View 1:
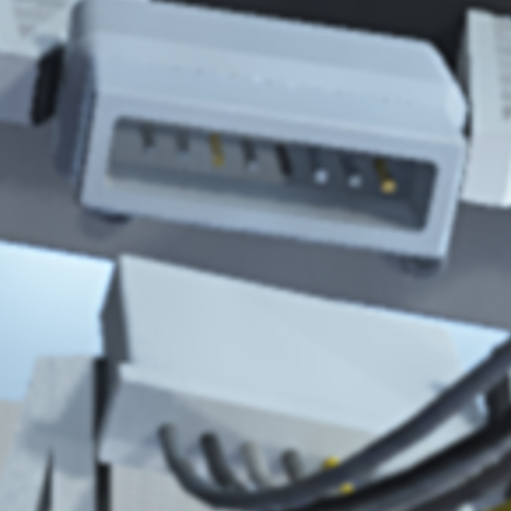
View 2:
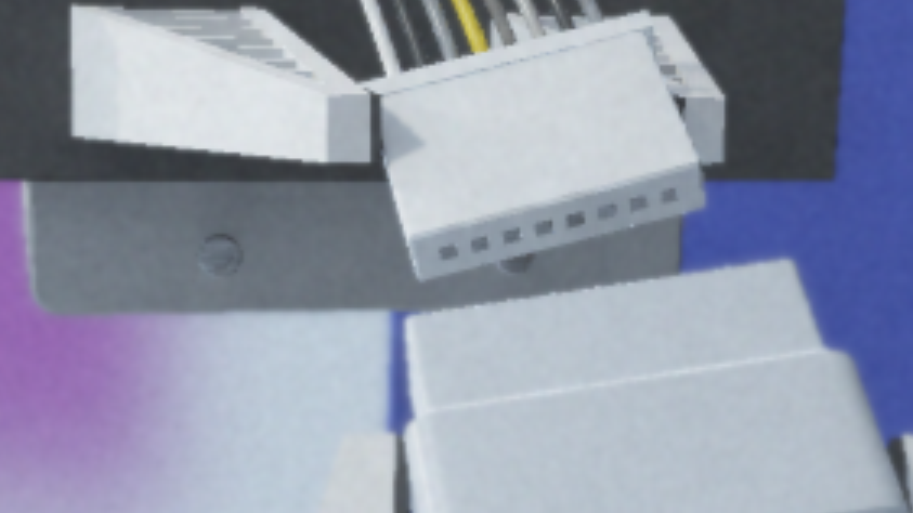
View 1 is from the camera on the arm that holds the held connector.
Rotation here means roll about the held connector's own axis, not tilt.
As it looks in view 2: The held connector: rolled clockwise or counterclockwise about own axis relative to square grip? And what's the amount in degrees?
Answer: counterclockwise, 16°
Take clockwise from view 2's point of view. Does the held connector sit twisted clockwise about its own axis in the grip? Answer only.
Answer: no
